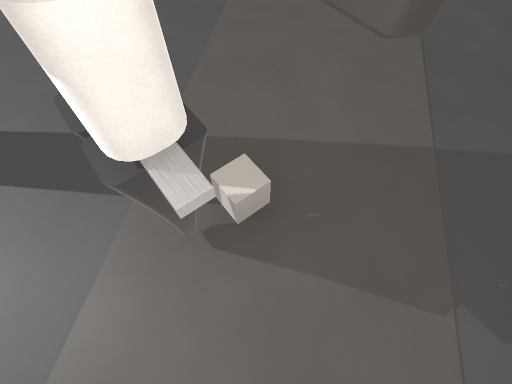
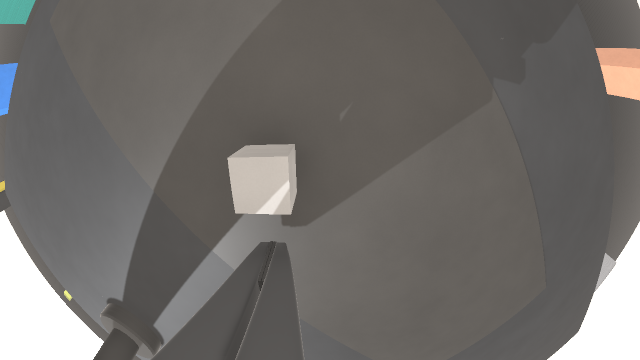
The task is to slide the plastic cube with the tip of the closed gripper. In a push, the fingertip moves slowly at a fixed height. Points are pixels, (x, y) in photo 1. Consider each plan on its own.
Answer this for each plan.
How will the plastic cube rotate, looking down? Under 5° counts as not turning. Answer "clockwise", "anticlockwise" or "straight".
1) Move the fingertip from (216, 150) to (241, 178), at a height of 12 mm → clockwise
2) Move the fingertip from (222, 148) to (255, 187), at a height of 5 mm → clockwise
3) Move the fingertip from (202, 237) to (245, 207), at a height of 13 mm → anticlockwise
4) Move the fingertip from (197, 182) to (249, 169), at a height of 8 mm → clockwise
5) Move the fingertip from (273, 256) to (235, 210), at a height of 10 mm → clockwise
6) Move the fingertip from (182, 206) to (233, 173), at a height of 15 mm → clockwise
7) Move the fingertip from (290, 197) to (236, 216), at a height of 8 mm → clockwise
